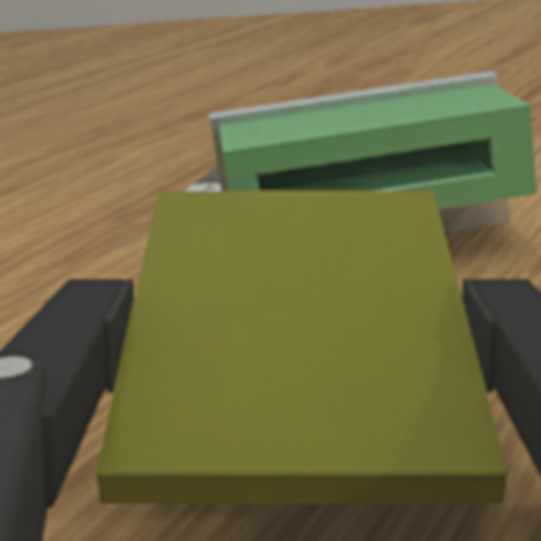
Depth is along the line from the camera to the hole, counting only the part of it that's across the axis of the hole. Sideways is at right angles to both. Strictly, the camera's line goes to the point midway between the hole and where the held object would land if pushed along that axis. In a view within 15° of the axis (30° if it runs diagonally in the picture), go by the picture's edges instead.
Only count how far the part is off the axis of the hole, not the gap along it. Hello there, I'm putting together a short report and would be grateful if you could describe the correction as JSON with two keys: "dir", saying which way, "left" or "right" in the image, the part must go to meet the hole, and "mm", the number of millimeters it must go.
{"dir": "right", "mm": 15.3}
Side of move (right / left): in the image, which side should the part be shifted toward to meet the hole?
Right
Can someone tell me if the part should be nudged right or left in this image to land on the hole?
It should be nudged right.
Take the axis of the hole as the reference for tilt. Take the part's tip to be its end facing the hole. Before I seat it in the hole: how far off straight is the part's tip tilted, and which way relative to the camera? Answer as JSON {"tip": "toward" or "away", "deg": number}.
{"tip": "toward", "deg": 12}
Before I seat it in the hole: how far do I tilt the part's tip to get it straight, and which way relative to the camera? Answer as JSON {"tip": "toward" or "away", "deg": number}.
{"tip": "away", "deg": 12}
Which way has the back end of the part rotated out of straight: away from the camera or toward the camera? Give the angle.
Away from the camera, 12°
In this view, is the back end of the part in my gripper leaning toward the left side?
Yes
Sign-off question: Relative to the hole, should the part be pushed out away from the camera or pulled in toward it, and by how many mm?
Out away from the camera, 12.3 mm
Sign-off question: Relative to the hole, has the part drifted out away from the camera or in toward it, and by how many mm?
In toward the camera, 12.3 mm
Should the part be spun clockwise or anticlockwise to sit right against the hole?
anticlockwise
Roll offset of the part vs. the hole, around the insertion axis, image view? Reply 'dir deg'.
cw 7
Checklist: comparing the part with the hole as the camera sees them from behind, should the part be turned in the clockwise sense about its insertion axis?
No
